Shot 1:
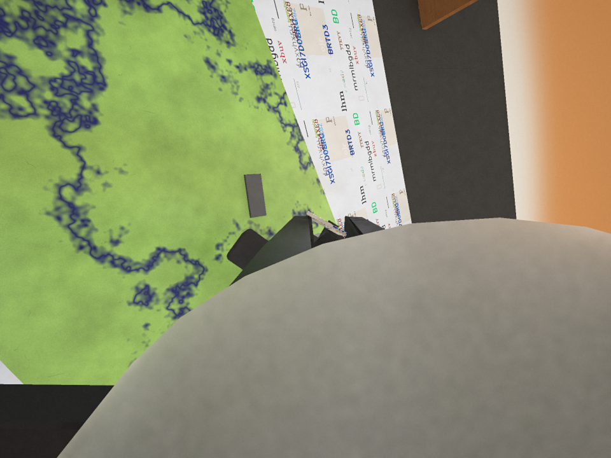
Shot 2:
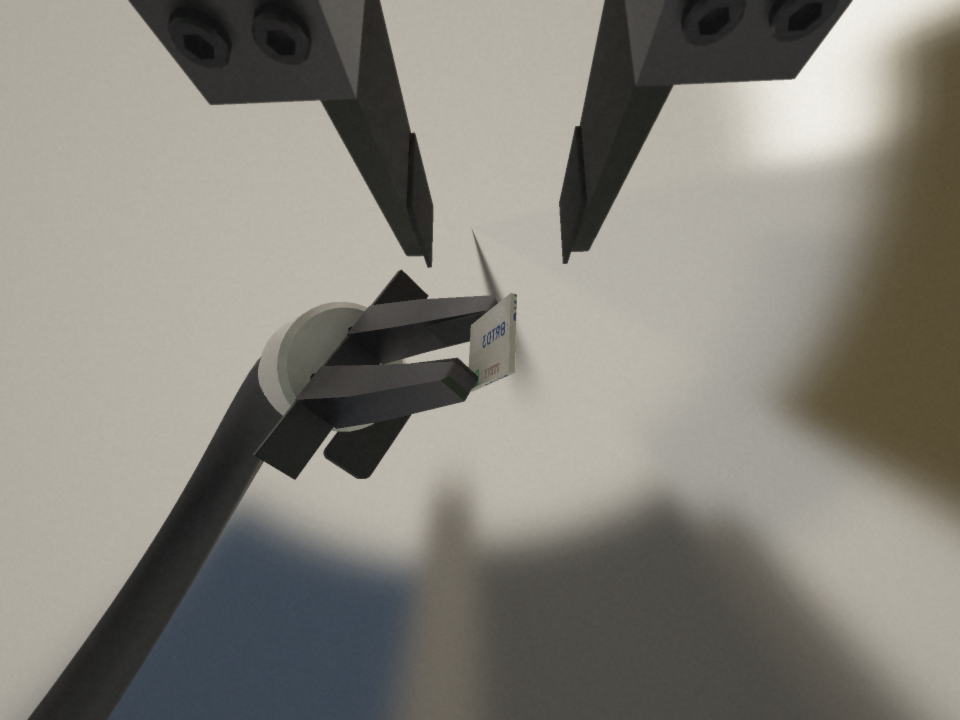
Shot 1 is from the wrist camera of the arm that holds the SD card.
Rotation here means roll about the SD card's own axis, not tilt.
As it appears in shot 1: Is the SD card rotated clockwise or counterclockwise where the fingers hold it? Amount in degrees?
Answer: Clockwise, 28°
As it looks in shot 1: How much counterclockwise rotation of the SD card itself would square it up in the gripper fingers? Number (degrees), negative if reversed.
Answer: 28
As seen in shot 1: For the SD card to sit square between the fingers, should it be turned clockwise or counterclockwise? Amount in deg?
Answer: Counterclockwise, 28°
